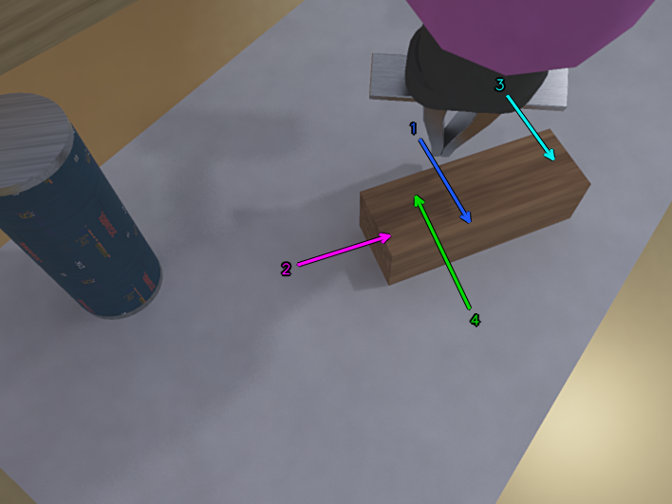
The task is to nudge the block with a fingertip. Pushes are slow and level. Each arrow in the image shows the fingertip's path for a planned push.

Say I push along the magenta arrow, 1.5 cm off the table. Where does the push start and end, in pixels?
From [298, 264] to [388, 235]

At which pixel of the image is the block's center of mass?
[470, 205]

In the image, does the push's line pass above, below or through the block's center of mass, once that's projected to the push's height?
Through it

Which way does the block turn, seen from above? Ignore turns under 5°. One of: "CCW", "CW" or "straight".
straight
